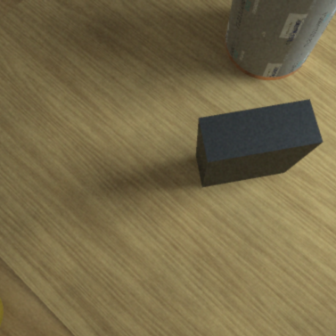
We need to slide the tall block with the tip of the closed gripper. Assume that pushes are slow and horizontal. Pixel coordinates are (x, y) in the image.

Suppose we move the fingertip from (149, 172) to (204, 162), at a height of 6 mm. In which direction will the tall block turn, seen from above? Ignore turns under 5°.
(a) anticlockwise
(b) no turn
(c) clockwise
b
